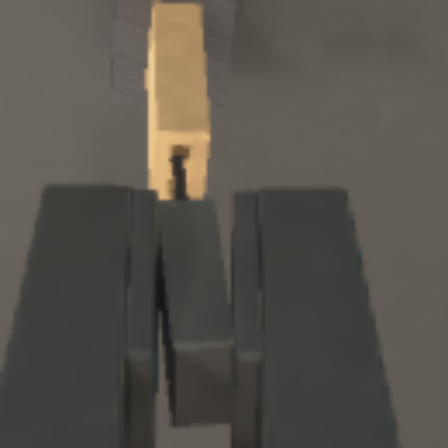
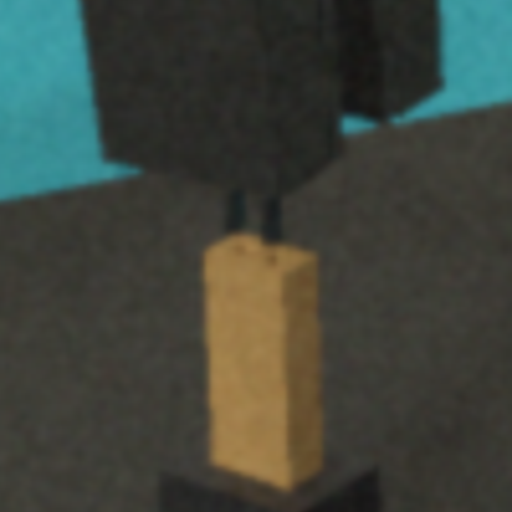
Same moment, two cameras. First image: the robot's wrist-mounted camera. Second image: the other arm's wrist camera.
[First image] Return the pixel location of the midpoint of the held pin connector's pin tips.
(176, 176)

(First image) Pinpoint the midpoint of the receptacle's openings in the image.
(179, 171)

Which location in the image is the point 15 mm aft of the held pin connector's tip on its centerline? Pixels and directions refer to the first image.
(194, 316)

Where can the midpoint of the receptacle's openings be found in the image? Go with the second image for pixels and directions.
(260, 253)

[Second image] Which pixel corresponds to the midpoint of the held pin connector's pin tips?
(252, 238)

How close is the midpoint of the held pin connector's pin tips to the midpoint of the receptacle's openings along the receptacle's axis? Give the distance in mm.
1.3 mm

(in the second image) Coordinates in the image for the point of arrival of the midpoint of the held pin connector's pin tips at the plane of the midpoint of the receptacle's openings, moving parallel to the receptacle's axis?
(253, 253)

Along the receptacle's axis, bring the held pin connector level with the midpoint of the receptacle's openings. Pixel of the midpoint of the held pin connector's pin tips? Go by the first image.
(176, 166)

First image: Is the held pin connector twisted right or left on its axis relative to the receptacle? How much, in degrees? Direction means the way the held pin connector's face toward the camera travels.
4 degrees left

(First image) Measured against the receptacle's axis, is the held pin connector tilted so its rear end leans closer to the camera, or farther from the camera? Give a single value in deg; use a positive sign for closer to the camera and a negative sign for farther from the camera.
-2

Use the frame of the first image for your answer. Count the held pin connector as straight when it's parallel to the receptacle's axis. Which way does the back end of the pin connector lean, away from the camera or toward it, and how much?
Away from the camera, 2 degrees.

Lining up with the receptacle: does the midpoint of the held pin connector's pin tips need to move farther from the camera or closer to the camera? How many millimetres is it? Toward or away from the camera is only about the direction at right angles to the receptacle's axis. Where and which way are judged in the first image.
0.5 mm farther
